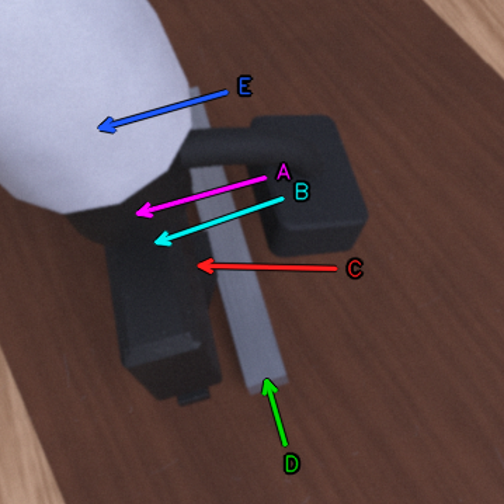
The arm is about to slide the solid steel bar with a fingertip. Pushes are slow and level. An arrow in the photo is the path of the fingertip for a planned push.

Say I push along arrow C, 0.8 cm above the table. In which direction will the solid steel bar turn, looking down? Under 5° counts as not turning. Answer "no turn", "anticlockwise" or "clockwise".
clockwise
